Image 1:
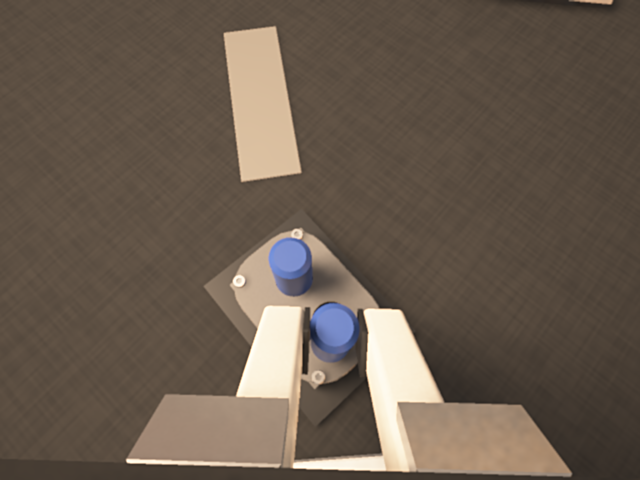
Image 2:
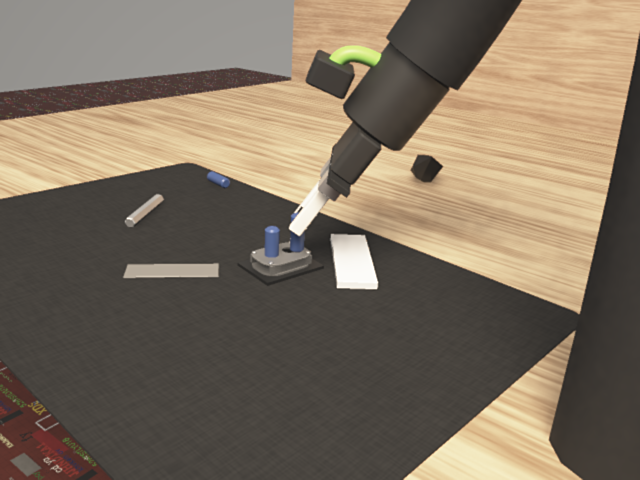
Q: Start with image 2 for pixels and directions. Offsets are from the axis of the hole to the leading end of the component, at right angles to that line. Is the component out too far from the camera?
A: No
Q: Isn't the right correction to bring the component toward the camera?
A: No
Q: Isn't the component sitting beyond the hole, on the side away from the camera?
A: No
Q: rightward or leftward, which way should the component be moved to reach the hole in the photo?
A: leftward
